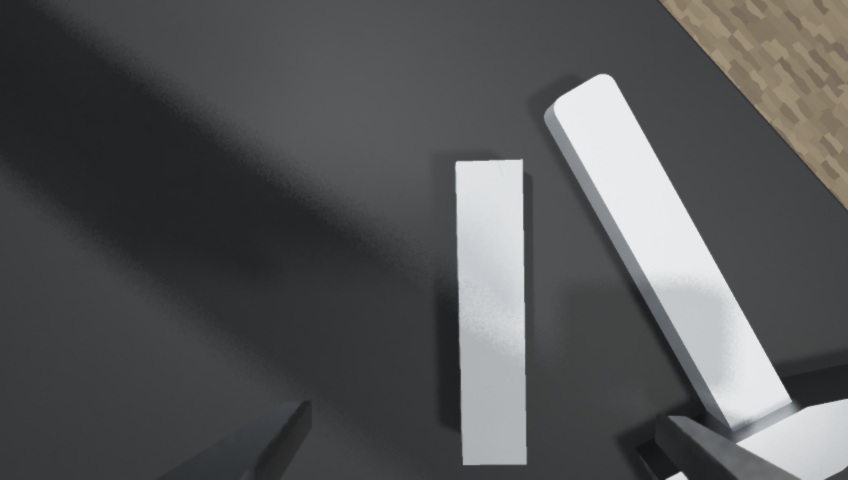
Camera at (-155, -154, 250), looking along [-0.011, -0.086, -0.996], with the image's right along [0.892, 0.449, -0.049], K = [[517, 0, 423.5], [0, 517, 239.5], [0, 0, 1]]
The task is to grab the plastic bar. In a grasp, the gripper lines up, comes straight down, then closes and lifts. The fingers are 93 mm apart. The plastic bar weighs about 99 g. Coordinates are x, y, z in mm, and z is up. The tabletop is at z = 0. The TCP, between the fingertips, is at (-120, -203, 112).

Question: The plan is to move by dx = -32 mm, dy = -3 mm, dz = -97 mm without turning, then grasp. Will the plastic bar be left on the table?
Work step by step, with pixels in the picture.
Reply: Open fingertips: (302, 302) and (503, 308)
Their height above the table: 15 mm
Way in: a finger hits the plastic bar at (512, 307).
Answer: Yes

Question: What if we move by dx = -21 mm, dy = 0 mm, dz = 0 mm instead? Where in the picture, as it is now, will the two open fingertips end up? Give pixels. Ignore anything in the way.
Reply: (245, 379) and (585, 391)

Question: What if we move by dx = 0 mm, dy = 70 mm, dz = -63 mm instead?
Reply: (432, 192) and (678, 197)

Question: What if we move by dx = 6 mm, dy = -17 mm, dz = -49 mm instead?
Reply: (342, 407) and (594, 416)

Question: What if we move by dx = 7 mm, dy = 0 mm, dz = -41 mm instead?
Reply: (359, 375) and (625, 385)

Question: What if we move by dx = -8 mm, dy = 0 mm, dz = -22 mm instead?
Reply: (307, 373) and (602, 384)
